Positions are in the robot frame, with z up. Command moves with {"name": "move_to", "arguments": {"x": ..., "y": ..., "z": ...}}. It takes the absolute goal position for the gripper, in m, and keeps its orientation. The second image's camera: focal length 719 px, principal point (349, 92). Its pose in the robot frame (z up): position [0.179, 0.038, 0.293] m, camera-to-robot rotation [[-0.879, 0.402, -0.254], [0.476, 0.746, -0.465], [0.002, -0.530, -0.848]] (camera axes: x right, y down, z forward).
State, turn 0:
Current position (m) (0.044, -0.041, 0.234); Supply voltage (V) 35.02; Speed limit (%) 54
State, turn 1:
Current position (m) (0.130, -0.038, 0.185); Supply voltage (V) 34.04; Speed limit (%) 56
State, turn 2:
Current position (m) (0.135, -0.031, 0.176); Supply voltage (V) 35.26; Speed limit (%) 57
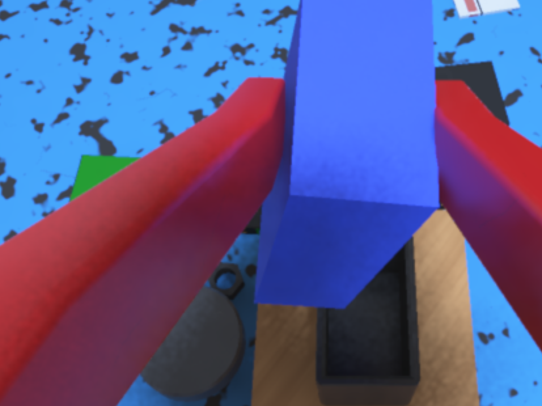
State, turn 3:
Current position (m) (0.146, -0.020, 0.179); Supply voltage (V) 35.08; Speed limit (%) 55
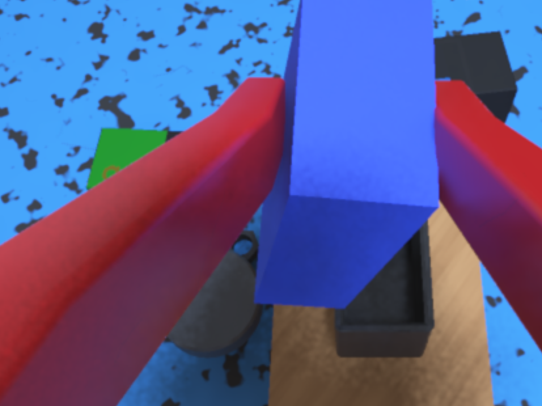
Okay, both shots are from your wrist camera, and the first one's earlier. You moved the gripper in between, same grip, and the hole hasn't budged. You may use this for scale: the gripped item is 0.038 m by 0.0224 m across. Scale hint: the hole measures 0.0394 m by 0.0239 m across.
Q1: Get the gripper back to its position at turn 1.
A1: {"name": "move_to", "arguments": {"x": 0.130, "y": -0.038, "z": 0.185}}
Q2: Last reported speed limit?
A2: 55%
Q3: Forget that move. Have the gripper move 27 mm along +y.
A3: {"name": "move_to", "arguments": {"x": 0.146, "y": 0.007, "z": 0.179}}
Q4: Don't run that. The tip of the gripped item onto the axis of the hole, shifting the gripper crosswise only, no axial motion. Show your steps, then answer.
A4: Now at (0.146, -0.020, 0.179)
Move by (-0.022, 0.005, 0.000)
x: 0.146 - 0.022 = 0.124
y: -0.020 + 0.005 = -0.015
z: 0.179 + 0.000 = 0.179
Answer: {"name": "move_to", "arguments": {"x": 0.124, "y": -0.015, "z": 0.179}}
